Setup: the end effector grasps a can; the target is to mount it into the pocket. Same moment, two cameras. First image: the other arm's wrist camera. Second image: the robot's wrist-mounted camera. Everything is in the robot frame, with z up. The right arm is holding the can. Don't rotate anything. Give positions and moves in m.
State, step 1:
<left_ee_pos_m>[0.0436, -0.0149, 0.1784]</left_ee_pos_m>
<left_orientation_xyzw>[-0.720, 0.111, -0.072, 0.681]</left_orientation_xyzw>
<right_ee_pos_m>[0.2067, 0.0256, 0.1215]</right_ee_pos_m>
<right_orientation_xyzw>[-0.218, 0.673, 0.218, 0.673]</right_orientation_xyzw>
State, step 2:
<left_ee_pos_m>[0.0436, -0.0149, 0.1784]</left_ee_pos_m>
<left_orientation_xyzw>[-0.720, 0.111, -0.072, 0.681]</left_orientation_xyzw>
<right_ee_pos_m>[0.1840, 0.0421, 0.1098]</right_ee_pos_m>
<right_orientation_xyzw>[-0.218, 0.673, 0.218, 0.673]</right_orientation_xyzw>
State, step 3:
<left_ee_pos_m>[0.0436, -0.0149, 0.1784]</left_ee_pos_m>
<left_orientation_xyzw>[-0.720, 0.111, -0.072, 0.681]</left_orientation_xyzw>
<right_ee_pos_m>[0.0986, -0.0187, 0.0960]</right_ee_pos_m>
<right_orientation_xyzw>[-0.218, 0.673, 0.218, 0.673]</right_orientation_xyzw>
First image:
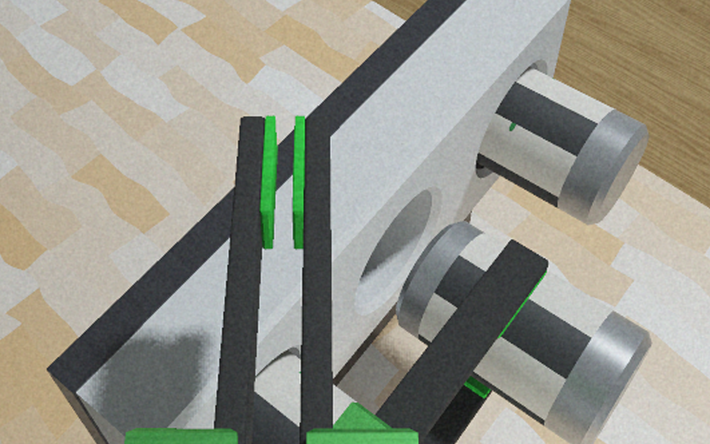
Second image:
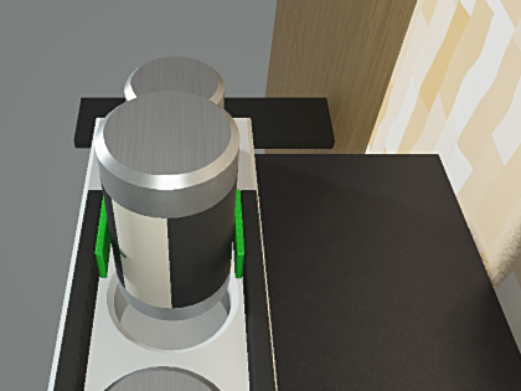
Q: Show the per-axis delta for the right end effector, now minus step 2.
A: [-0.0854, -0.0608, -0.0138]
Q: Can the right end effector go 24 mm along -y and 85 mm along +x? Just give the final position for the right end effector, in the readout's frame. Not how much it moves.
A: [0.1836, -0.0427, 0.0960]
